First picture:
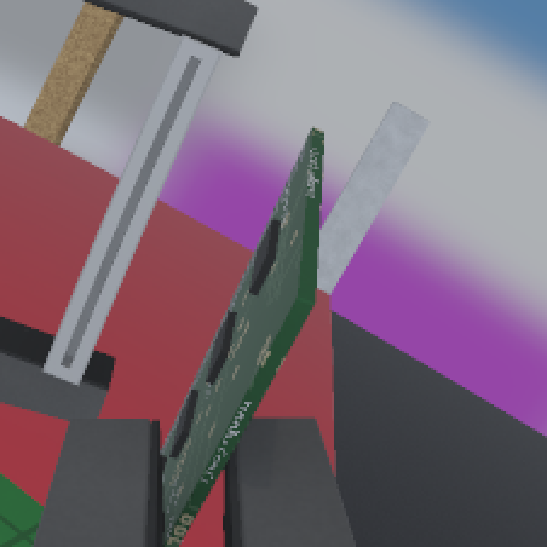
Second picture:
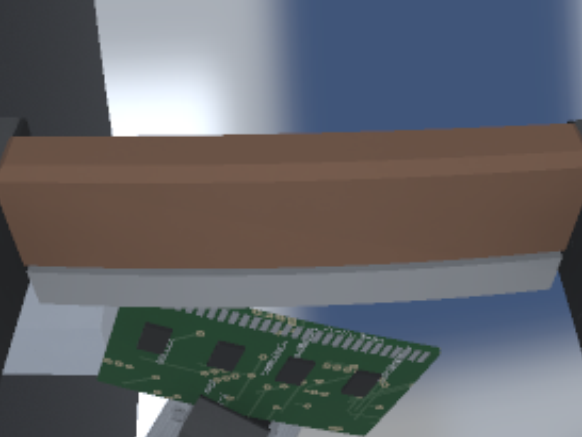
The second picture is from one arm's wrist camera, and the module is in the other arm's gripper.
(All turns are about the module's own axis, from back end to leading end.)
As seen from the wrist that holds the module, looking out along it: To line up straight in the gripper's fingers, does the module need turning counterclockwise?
Yes
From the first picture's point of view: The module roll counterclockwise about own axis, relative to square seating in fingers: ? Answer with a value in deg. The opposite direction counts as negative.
-19
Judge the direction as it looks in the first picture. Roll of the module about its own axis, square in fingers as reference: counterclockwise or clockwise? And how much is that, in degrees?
19 degrees clockwise
